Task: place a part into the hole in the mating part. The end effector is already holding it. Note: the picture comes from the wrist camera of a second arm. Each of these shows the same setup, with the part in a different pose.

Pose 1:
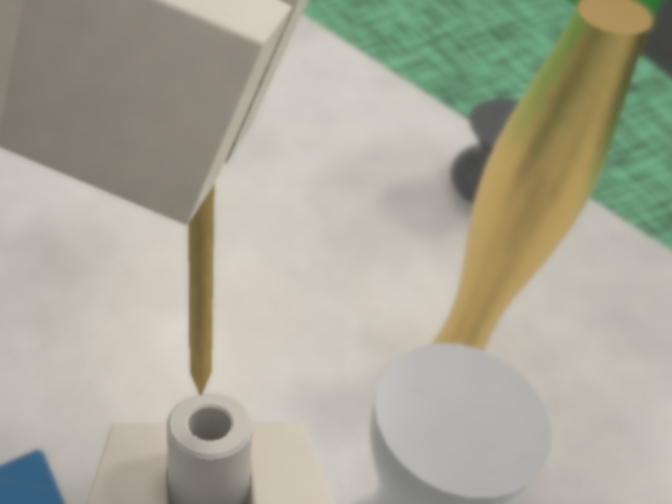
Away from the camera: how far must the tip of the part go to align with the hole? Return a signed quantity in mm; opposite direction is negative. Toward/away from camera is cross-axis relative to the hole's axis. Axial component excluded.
0.2

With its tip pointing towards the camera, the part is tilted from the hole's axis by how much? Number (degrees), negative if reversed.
0.0

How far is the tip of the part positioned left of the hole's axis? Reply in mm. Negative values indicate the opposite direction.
1.0
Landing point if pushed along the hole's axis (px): [200, 423]

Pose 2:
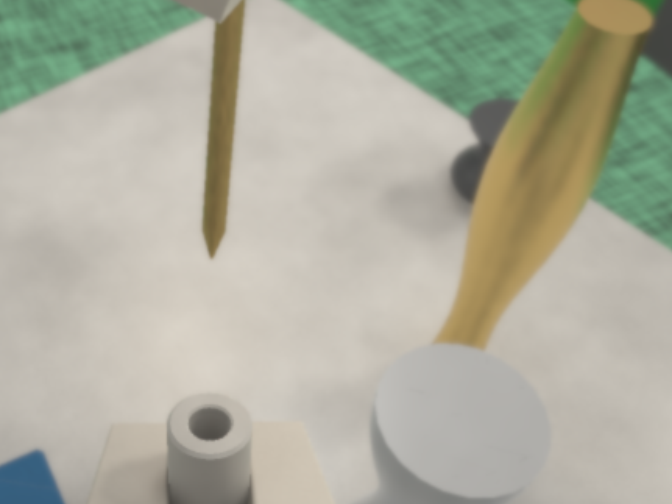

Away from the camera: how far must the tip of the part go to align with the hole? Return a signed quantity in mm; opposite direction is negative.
-4.4

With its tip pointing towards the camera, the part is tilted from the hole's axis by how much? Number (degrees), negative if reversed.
-1.3
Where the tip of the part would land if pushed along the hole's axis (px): [209, 392]

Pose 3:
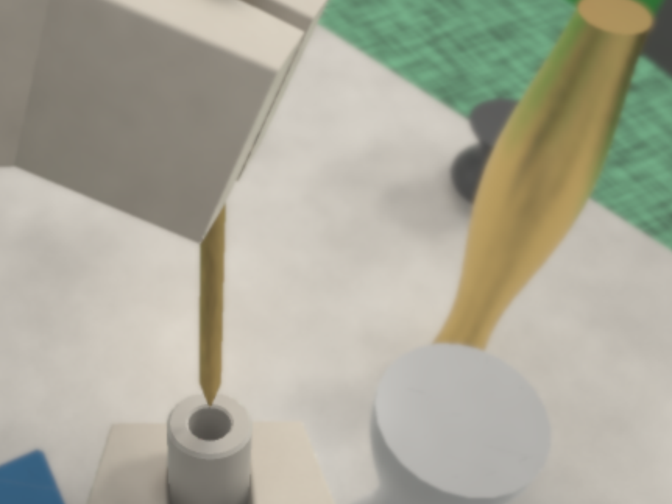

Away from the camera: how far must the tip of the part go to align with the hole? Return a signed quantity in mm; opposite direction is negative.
0.0

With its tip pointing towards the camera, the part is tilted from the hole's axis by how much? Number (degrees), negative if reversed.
0.0

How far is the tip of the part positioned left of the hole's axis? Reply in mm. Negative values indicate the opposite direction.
0.0
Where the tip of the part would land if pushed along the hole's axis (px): [209, 422]

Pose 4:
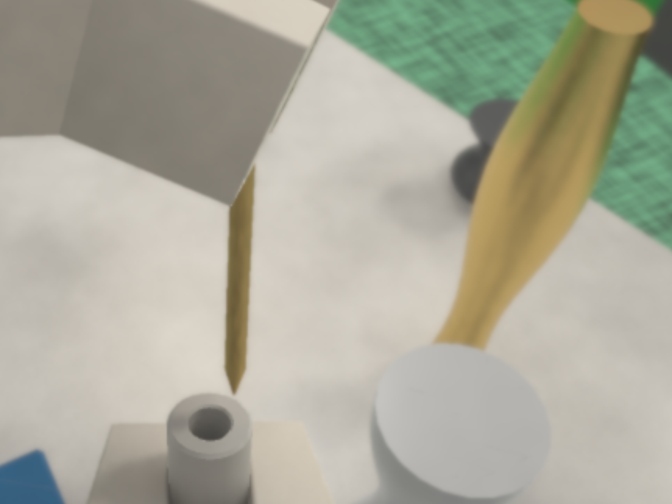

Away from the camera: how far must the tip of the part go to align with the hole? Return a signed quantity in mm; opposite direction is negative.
-1.7

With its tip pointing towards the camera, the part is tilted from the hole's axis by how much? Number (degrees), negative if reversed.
8.3

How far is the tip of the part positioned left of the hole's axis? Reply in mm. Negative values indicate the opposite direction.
-2.6
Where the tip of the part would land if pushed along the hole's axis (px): [233, 411]

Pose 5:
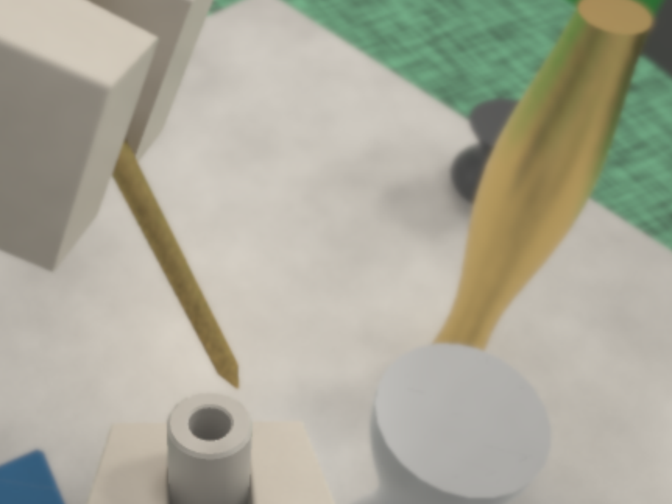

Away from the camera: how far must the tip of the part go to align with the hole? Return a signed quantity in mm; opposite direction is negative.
0.8

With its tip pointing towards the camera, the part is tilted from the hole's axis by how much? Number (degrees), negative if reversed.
-6.6

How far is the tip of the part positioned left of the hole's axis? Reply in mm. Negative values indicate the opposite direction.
-2.9
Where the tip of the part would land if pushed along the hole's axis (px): [236, 428]

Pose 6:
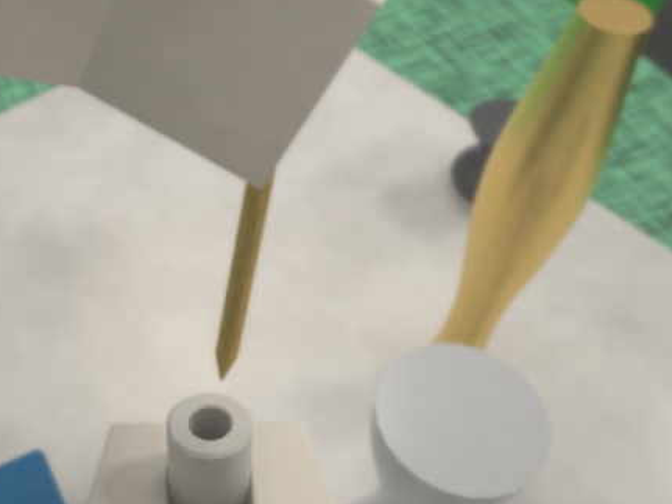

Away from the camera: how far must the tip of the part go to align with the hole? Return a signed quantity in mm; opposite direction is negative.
0.4

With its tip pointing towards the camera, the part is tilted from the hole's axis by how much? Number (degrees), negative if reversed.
2.4

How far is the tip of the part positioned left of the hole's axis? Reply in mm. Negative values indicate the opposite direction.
-1.2
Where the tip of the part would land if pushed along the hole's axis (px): [220, 425]

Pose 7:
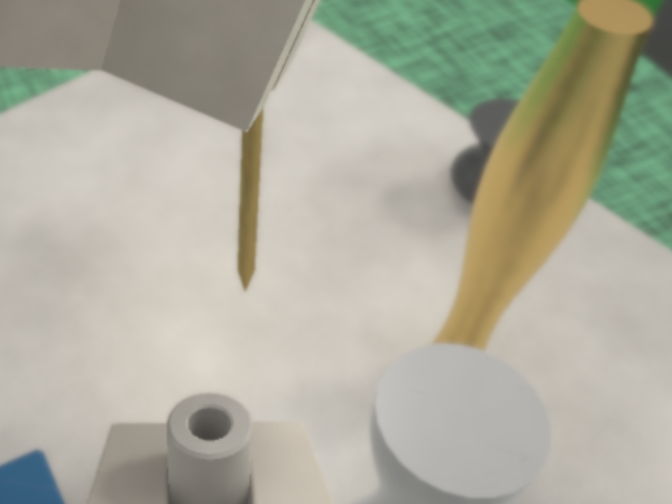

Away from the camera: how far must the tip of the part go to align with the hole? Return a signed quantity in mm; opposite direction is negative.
-20.9

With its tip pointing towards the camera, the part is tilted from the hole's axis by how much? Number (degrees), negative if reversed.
-0.6

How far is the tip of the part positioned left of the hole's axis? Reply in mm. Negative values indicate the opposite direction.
-3.7
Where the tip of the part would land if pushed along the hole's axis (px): [244, 299]

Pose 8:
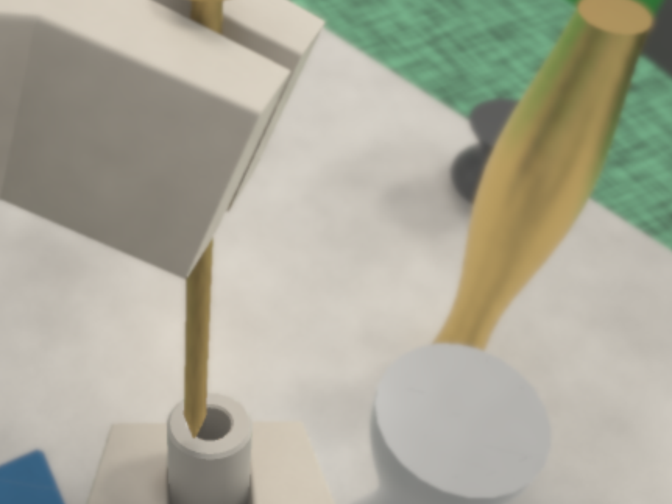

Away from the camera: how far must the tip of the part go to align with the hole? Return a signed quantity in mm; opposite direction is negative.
2.8

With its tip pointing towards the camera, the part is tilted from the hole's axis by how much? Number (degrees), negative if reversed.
1.5

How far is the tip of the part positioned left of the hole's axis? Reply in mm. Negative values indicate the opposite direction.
1.7
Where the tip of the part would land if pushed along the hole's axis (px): [194, 441]
